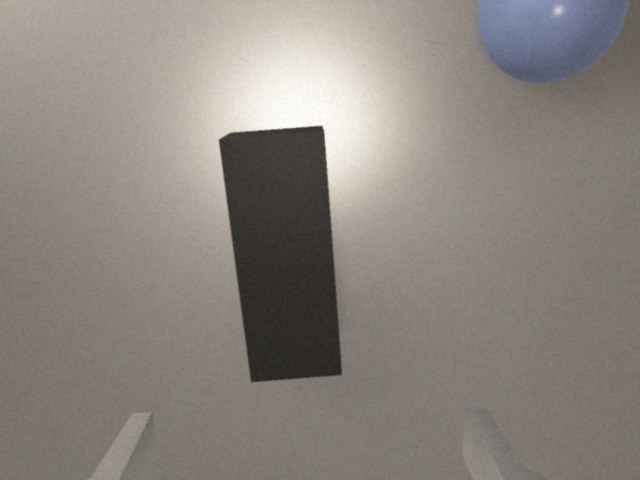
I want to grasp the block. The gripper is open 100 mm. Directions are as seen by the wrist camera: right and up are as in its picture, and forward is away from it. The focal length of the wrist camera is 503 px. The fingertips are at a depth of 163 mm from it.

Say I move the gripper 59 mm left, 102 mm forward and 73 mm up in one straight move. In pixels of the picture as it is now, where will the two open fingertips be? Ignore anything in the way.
[107, 221] and [298, 220]

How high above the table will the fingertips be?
20 mm

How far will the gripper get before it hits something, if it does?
About 117 mm
